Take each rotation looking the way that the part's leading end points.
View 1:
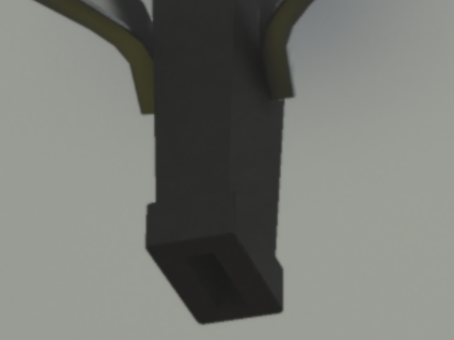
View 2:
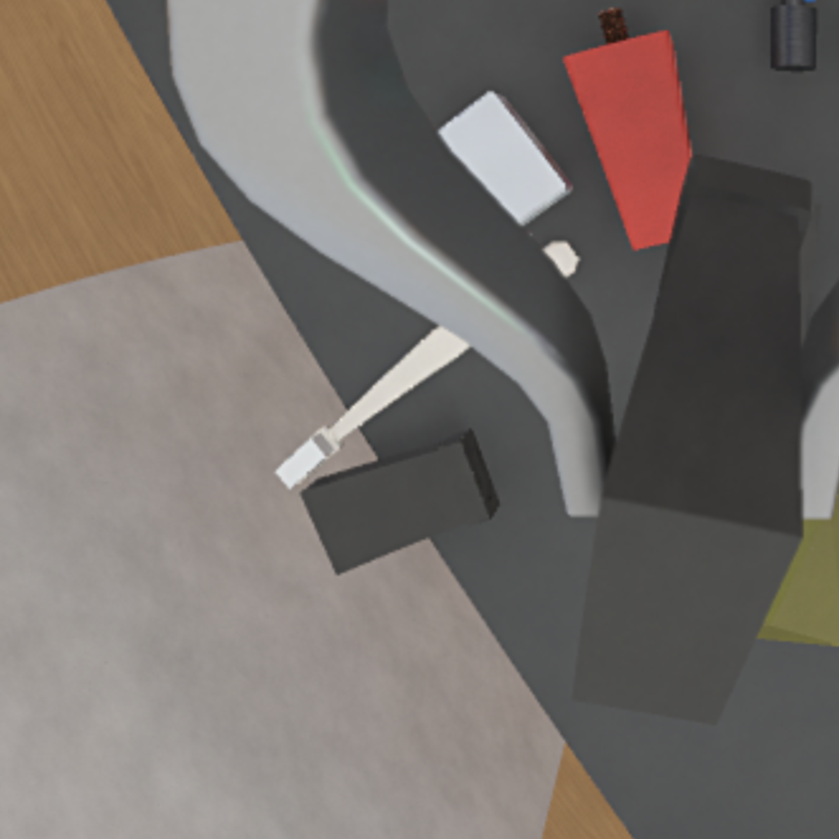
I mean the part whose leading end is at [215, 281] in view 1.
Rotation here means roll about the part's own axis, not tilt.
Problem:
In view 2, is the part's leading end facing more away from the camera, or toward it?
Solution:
away
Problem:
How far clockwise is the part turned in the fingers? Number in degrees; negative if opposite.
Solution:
11
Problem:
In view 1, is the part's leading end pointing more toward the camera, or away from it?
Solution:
toward
